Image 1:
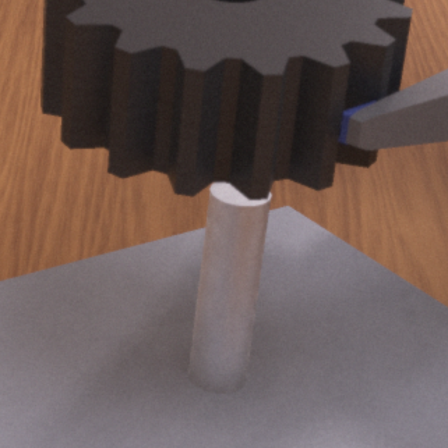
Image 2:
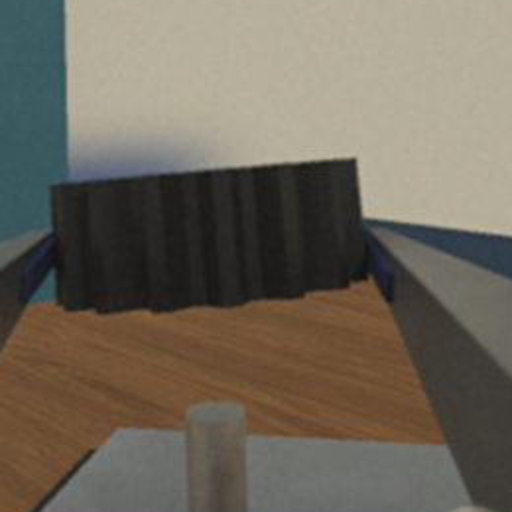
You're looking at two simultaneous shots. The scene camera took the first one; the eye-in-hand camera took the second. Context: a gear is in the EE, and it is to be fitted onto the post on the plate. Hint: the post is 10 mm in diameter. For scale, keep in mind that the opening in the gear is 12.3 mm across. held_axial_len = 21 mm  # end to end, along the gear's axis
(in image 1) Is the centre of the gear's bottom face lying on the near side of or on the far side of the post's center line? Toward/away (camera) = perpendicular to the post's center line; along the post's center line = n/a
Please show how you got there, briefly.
Image 1: bottom at (218, 103), post at (240, 192)
Image 2: bottom at (214, 289), post at (214, 411)
Let g be the gap along the axis, d the offset away from image 1's camera, and s the offset to the right in image 1
s ≈ -5.3 mm
In image 1 it looks 13.3 mm out along the axis: 0.9 g + 0.43 d = 13.3
In image 2 it looks 20.0 mm out along the axis: 0.95 g - 0.27 d - 0.18 s = 20.0
Solving: g = 18.1 mm, d = -6.9 mm
Final answer: near side
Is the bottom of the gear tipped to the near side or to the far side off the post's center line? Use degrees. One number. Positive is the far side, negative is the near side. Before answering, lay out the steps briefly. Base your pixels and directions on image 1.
Bottom at (218, 103)
10 mm back along its center line: (223, 46)
If it were straight, that would be at (225, 43)
The difference has a component of 2.9 px to the near side
At about 2.37 px/mm, that's 2.9 / 2.37 = 1.2 mm
Its top leans asin(1.2 / 10) = 7° that way, so its bottom points to the far side
Final answer: +7
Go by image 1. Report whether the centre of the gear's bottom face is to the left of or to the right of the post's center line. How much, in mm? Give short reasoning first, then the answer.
Bottom at (218, 103), post at (240, 192)
Gap along the axis ≈ 18.1 mm
Pushed straight on, it lands at (205, 206)
Its miss has a component of 32.9 px left
Scale that way ≈ 6.21 px/mm
Offset = 32.9 / 6.21 = 5.3 mm
Final answer: 5.3 mm left
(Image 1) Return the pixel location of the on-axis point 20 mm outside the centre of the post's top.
(255, 79)
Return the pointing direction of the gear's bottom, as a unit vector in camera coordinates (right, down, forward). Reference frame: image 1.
[-0.10, 0.83, 0.55]
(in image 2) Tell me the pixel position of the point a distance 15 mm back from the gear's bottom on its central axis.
(207, 203)
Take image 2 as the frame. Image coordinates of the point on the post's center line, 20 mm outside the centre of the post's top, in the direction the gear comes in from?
(211, 289)
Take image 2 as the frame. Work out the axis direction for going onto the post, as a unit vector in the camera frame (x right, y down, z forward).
[0.03, 1.00, -0.05]
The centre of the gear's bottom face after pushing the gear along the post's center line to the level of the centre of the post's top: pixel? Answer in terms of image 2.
(217, 394)
